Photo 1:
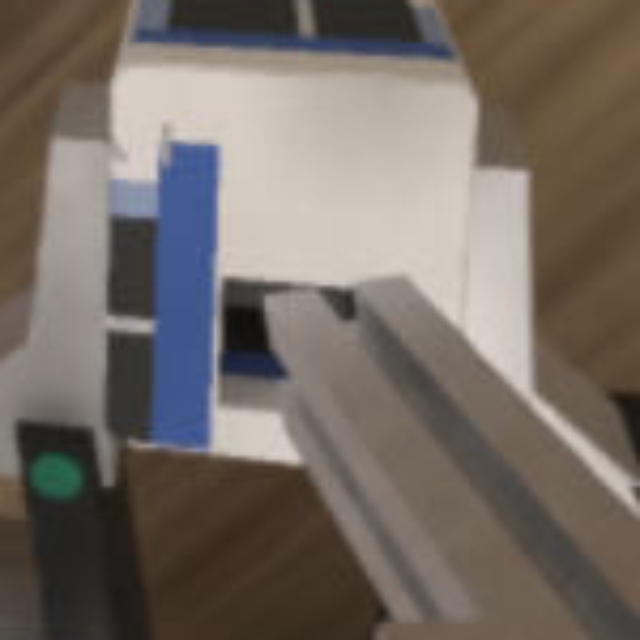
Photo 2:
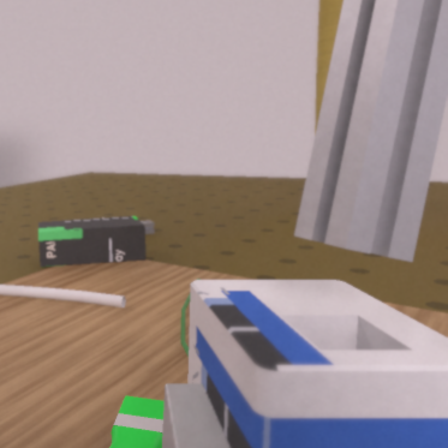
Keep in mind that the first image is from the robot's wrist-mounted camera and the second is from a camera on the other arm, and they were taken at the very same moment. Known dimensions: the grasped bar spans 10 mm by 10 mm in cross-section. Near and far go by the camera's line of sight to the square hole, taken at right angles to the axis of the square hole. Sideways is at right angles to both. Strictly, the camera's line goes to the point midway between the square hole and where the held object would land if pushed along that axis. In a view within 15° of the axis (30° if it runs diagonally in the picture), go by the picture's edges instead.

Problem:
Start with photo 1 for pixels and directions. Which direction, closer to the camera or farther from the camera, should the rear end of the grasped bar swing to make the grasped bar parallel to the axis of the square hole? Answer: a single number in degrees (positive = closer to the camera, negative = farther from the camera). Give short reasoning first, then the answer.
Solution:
Tip at [343, 352]
30 mm back along its center line: [492, 550]
If it were straight, that would be at [373, 588]
The difference has a component of 32.2 px closer to the camera
At about 17.03 px/mm, that's 32.2 / 17.03 = 1.9 mm
Its rear end leans asin(1.9 / 30) = 4° that way, so its tip points farther from the camera
So: -4

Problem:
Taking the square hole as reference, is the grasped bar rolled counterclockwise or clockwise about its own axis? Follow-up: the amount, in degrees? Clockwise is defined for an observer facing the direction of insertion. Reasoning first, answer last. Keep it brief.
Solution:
Across its tip, its midline runs from [273, 362] to [414, 341]
Matched to the square hole, that would run from [272, 350] to [415, 353]
So it's rolled about 10° counterclockwise
So: counterclockwise, 10°

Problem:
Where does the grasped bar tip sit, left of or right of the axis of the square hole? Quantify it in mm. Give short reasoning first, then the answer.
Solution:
Tip at [343, 352], square hole at [291, 349]
Gap along the axis ≈ 9.8 mm
Pushed straight in, it lands at [337, 297]
Its miss has a component of 50.6 px right
Scale that way ≈ 13.48 px/mm
Offset = 50.6 / 13.48 = 3.8 mm
So: right, 3.8 mm

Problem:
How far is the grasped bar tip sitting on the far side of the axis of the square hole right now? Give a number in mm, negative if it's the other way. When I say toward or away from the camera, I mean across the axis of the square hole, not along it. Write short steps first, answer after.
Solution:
Photo 1: tip at [343, 352], square hole at [291, 349]
Photo 2: tip at [349, 248], square hole at [341, 331]
Let g be the gap along the axis, d the offset away from photo 1's camera, and s the offset to the right in photo 1
s ≈ 3.8 mm
In photo 1 it looks 0.2 mm out along the axis: 0.42 g + 0.91 d - 0.03 s = 0.2
In photo 2 it looks 11.1 mm out along the axis: 0.94 g - 0.27 d + 0.21 s = 11.1
Solving: g = 9.8 mm, d = -4.2 mm
So: -4.2

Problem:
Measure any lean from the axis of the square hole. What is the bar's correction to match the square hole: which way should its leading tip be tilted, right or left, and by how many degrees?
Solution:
Right, 12 degrees

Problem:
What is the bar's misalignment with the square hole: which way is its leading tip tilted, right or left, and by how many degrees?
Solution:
Left, 12 degrees
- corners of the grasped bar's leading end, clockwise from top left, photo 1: [263, 295], [404, 273], [424, 408], [284, 429]
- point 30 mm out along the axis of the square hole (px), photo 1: [303, 560]
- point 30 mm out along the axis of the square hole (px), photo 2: [354, 95]
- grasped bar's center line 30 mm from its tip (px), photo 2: [395, 32]
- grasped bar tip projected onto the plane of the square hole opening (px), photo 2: [345, 317]

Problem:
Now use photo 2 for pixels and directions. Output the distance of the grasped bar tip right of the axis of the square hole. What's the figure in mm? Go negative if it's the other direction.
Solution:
0.5
